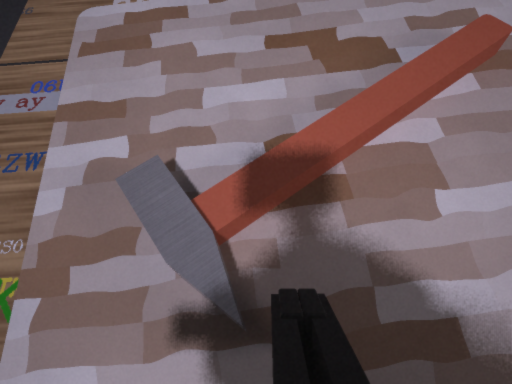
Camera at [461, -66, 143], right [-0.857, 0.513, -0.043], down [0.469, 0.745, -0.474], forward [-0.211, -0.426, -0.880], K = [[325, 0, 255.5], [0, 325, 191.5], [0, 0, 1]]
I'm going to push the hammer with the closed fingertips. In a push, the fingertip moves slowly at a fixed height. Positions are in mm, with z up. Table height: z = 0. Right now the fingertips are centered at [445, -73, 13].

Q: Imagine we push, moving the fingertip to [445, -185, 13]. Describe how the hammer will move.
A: It slides, and turns counterclockwise by about 45° (seen from above).

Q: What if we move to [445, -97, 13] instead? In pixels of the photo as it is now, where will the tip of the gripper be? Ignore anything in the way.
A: [263, 266]
